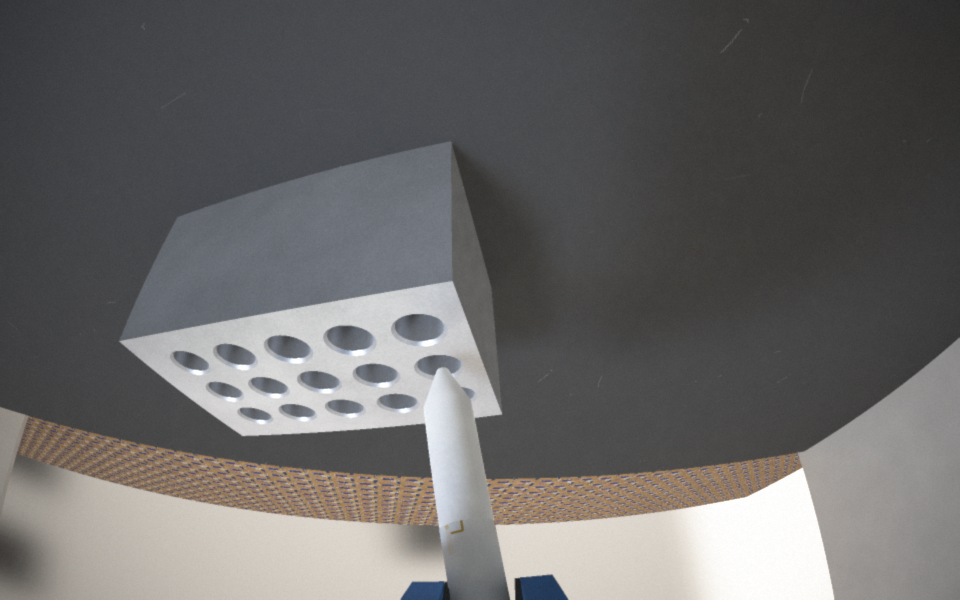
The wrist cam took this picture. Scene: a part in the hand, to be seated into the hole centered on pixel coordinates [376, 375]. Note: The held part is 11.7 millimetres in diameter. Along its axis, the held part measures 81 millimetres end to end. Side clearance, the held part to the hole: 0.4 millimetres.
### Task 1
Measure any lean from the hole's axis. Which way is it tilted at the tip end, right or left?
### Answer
left
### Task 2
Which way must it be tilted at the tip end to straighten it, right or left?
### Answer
right
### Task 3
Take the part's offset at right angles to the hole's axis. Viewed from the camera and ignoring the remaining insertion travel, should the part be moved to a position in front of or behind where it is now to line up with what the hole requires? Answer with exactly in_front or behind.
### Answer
behind
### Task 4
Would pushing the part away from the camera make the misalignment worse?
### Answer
No
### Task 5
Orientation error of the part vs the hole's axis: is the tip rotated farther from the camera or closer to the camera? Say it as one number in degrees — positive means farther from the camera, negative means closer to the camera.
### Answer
5
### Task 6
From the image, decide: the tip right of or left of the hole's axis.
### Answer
right
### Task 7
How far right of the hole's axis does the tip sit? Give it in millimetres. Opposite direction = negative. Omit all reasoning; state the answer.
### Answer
17.9
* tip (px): (442, 370)
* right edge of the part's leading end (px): (448, 370)
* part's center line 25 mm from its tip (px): (456, 460)
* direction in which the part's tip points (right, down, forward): [-0.17, -0.73, 0.66]
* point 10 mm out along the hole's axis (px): (374, 406)
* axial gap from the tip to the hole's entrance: 7.1 mm
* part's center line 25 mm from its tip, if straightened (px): (443, 464)
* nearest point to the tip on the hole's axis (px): (374, 397)
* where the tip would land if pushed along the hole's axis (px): (442, 347)
